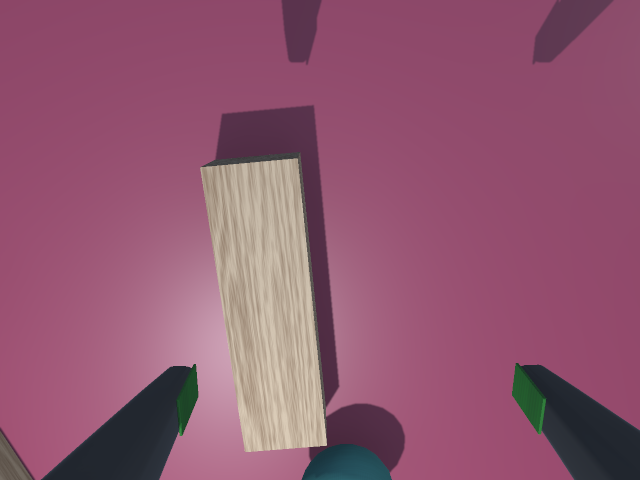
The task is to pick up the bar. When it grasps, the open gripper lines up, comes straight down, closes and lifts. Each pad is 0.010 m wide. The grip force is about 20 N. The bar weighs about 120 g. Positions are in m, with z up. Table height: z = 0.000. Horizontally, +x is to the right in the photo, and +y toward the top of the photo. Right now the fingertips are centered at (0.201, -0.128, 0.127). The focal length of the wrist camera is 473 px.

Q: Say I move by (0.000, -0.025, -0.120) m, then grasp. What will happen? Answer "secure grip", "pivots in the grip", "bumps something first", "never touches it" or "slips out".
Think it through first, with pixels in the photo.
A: Open fingertips: (257, 296) and (417, 295)
Their height above the table: 0.007 m
Way in: a finger hits the bar at (250, 324).
Answer: bumps something first

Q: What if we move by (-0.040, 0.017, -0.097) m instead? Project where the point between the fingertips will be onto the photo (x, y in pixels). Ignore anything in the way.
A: (250, 228)

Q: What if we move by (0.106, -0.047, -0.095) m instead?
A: (556, 356)

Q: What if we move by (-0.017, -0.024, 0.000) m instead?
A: (292, 455)
